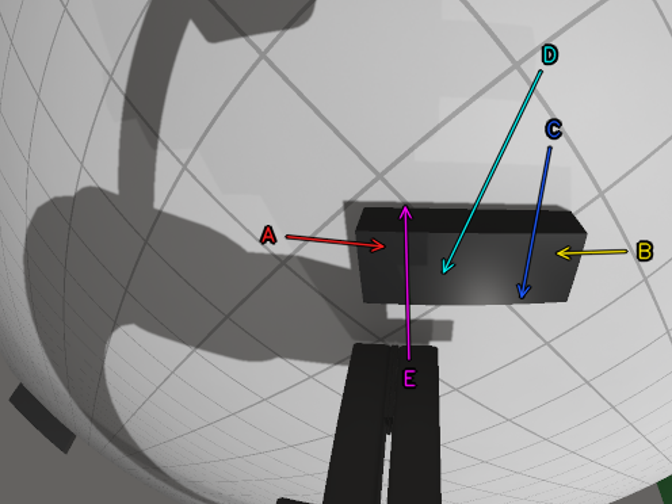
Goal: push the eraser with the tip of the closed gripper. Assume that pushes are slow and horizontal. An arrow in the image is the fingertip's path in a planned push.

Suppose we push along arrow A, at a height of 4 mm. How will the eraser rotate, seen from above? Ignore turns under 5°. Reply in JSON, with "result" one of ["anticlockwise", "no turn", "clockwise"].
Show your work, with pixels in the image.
The push goes from (287, 236) to (383, 246).
In the image, it goes mostly right.
The center of mass is at (470, 258). Projected to the push's height, it's at (469, 253).
The push's line passes through the center of mass.
Pushing right, through the center of mass, slides it with almost no turn.
Answer: {"result": "no turn"}
